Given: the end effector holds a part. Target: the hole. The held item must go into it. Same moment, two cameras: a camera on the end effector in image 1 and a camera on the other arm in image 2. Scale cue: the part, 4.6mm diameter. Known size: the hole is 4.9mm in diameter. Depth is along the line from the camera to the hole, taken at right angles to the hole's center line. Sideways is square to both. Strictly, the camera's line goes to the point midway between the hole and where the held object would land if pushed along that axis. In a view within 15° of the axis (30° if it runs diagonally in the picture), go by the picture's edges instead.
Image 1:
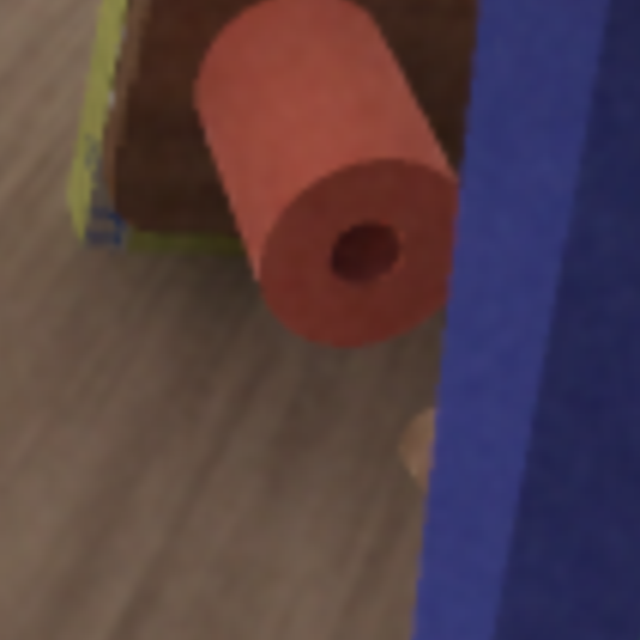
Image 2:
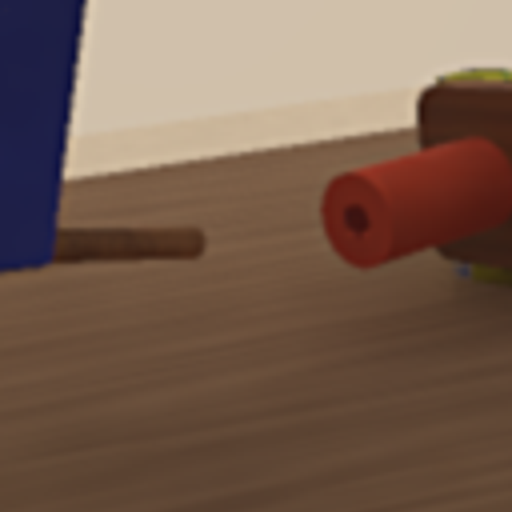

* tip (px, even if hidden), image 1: (436, 439)
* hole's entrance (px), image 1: (366, 255)
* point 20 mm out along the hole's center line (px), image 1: (429, 399)
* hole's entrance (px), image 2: (356, 220)
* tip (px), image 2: (198, 242)
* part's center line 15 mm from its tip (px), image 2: (115, 244)
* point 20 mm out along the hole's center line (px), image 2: (262, 249)
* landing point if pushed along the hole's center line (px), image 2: (342, 200)
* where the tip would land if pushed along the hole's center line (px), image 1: (340, 216)
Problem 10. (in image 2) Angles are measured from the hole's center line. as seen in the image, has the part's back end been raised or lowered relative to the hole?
it's been raised.
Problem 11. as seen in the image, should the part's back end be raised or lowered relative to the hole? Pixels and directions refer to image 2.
it should be lowered.
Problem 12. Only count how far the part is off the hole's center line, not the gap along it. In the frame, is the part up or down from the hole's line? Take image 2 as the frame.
It's up from the line in the frame.
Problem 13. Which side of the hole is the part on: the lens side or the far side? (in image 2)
the far side
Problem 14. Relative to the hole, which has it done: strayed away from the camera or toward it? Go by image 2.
away
